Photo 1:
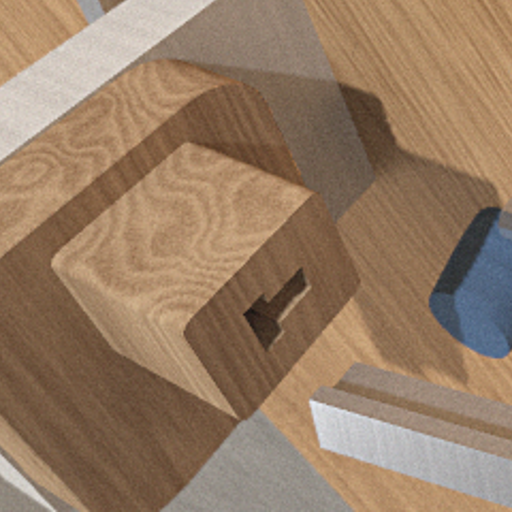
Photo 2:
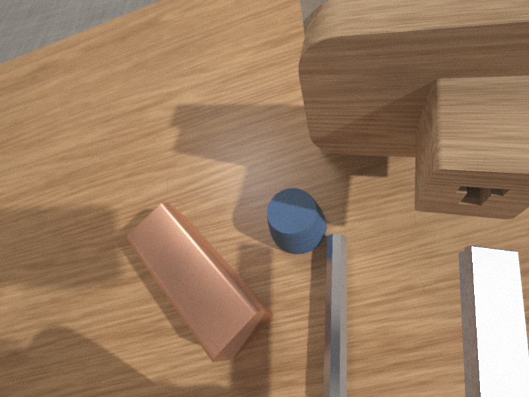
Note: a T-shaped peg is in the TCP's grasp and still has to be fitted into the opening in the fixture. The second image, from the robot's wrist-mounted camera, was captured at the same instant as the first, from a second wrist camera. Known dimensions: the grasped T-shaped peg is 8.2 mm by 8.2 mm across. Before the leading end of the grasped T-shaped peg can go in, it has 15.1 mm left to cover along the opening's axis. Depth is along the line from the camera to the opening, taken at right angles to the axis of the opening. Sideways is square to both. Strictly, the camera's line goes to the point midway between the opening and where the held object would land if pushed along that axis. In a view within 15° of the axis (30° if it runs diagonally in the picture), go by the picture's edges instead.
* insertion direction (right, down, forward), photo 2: [0.21, -0.90, 0.38]
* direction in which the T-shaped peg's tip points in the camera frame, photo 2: [0.14, -0.95, 0.28]
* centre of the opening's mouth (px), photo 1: (281, 304)
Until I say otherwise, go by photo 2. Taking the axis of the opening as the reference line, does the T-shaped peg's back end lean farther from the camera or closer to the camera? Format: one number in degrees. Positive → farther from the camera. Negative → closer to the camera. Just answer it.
+8
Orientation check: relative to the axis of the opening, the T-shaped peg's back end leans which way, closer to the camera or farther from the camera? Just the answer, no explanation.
farther
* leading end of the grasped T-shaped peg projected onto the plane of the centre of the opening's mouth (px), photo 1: (251, 353)
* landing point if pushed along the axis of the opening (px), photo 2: (475, 183)
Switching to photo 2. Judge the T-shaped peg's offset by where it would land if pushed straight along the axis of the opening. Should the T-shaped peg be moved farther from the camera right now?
Yes
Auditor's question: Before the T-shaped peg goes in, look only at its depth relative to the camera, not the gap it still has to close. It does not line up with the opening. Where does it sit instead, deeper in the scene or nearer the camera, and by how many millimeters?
Nearer the camera, 7 mm
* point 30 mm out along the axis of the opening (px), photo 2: (486, 333)
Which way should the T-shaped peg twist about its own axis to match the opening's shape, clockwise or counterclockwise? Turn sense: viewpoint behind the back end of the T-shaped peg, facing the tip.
counterclockwise
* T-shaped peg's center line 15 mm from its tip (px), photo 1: (433, 425)
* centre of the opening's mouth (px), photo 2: (476, 196)
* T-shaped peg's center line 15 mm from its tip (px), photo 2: (485, 331)
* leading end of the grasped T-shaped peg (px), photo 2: (479, 250)
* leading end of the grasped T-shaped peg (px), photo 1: (335, 396)
